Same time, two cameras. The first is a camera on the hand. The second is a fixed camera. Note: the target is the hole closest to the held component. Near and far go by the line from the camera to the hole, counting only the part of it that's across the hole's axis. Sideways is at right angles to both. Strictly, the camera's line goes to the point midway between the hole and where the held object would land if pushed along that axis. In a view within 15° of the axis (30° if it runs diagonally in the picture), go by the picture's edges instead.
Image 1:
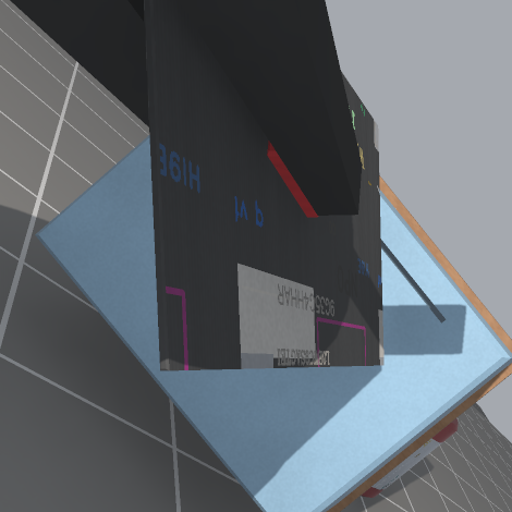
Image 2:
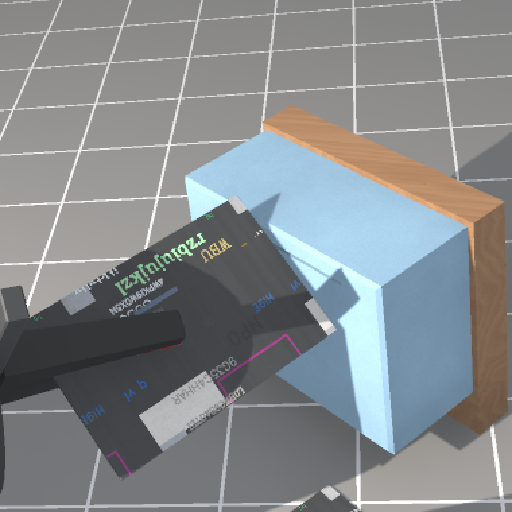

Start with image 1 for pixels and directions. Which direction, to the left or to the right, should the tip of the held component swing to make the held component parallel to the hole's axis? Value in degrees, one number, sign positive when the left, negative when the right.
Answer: 0
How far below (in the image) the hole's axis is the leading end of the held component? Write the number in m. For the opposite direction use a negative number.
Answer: 0.0045
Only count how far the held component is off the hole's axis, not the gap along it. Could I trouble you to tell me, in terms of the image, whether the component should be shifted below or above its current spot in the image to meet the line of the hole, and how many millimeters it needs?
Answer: Above, 4.5 mm
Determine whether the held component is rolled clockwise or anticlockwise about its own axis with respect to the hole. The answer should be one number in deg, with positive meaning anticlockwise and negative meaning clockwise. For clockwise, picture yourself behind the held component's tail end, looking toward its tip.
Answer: -38
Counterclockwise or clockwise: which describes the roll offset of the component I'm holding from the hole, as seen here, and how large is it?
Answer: Clockwise, 38°.
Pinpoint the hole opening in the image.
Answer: [370, 230]
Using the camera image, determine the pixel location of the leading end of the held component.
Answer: [379, 247]
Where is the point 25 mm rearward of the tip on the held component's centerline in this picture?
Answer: [346, 223]
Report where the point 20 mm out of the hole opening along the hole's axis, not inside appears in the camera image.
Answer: [344, 209]
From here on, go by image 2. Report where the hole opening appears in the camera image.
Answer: [281, 249]
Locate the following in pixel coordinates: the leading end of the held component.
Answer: [285, 261]
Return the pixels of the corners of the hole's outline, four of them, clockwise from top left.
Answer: [229, 217], [338, 280], [338, 284], [229, 220]
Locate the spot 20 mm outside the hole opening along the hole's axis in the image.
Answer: [235, 278]
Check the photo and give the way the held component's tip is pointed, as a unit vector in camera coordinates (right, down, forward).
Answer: [0.77, -0.41, 0.49]
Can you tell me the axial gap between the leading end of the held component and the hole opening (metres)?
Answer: 0.0030
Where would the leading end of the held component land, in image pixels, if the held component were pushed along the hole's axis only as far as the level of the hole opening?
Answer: [292, 257]
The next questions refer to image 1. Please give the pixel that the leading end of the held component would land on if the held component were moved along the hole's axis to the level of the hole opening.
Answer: [382, 249]
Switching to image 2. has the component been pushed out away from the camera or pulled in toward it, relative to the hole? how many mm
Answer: pulled in toward the camera, 3.4 mm
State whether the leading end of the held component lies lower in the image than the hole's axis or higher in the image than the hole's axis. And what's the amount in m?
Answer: 0.0041 m lower
